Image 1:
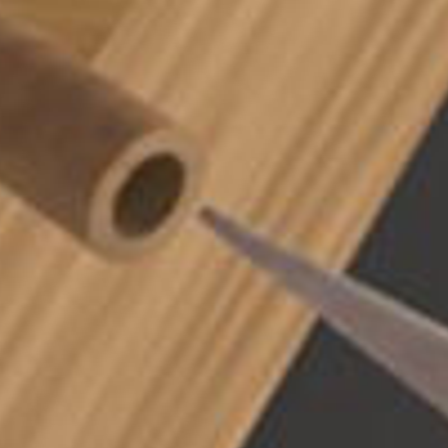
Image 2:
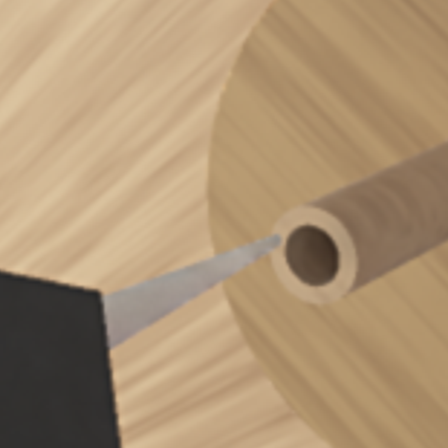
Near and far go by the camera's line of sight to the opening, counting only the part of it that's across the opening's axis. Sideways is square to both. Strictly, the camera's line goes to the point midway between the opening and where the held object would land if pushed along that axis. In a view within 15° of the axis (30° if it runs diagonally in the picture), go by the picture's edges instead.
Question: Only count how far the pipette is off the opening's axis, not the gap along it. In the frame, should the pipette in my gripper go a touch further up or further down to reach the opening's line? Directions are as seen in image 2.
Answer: down
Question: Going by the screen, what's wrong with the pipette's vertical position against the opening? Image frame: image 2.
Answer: It's high
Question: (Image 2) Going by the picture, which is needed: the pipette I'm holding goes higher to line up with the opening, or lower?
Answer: lower
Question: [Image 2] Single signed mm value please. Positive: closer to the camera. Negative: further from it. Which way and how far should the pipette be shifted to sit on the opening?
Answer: 2
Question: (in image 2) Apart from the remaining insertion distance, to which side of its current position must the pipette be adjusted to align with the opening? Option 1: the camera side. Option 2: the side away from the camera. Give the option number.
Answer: 1
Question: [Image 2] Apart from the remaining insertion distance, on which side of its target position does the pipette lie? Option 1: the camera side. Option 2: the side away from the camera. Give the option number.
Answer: 2
